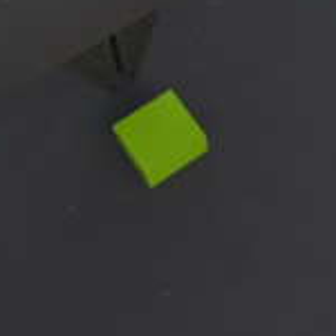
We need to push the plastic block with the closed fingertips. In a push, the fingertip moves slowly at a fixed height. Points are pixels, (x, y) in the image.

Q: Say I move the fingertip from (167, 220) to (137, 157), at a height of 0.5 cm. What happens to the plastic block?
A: It slides, and turns clockwise by about 25° (seen from above).
